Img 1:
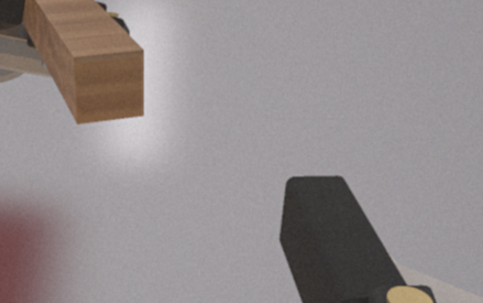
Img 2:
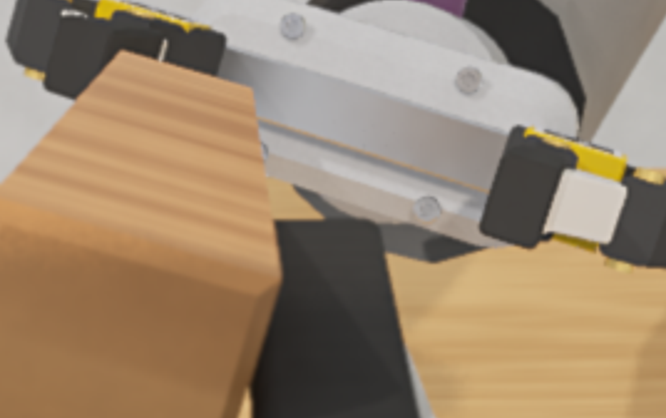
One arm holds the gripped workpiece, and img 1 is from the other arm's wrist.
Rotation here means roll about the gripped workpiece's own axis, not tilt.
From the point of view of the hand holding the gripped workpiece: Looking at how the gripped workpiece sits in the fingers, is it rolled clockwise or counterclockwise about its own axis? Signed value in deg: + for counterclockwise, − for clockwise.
-17

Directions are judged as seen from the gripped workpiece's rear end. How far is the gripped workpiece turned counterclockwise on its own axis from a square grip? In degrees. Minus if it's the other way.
-17

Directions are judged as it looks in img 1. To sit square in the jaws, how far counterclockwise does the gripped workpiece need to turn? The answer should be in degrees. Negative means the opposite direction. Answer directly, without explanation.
-17

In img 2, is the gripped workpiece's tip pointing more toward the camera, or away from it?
away
